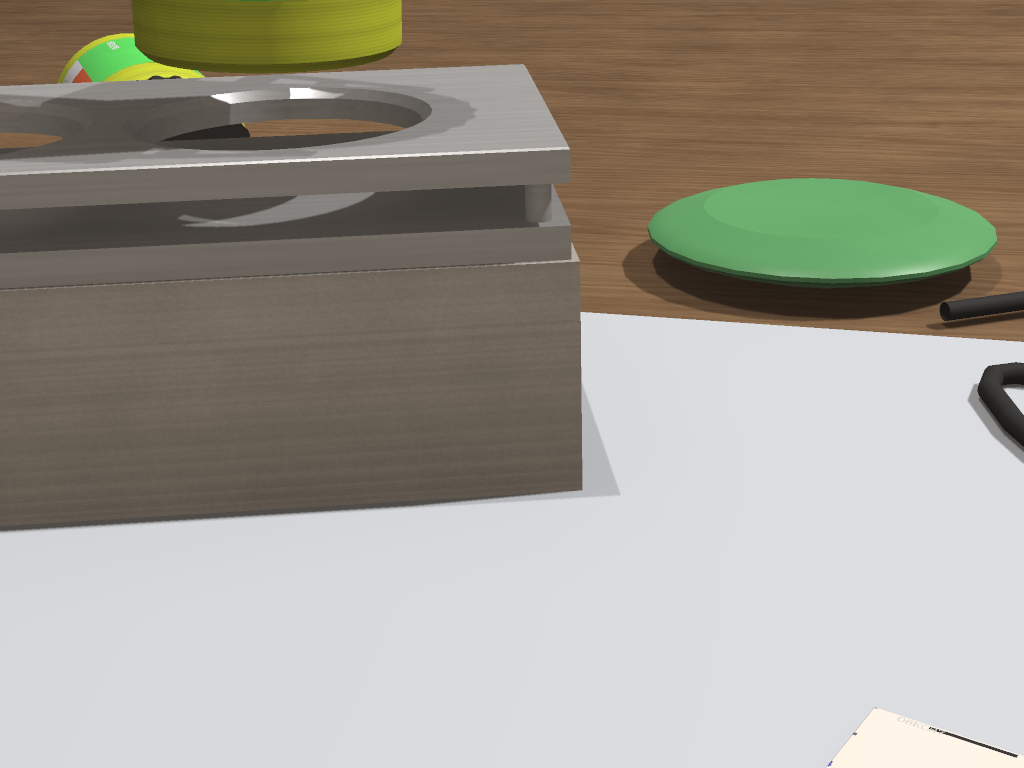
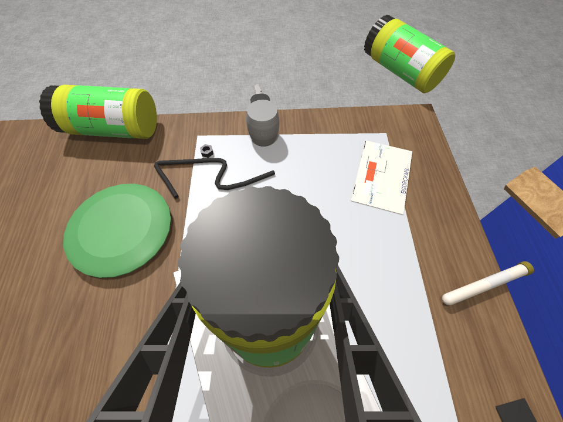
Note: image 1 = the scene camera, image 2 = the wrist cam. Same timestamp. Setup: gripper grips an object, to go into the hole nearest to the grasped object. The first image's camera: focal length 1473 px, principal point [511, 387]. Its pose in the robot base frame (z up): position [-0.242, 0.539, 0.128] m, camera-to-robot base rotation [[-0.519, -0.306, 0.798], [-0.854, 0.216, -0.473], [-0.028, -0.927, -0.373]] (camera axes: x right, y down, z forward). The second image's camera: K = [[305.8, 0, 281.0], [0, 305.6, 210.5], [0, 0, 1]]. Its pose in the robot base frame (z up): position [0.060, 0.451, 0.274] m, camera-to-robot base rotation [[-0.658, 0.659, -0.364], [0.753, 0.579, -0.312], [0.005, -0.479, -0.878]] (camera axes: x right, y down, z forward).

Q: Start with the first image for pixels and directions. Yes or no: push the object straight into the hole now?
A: No. Tilt the object's upper end 2° to the left, pivoting on its leading end. Then slide it straight in.
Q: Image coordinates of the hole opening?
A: [279, 116]
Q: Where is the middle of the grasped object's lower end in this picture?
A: [270, 51]
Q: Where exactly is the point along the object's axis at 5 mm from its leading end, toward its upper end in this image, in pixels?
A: [269, 26]
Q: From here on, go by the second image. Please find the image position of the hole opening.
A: [270, 321]
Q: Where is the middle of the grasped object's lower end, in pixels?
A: [269, 318]
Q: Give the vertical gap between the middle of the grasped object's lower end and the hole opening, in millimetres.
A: 13 mm
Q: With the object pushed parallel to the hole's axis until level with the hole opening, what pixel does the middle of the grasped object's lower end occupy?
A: [270, 322]
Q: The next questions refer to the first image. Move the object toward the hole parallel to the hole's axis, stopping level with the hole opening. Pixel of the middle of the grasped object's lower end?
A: [276, 116]
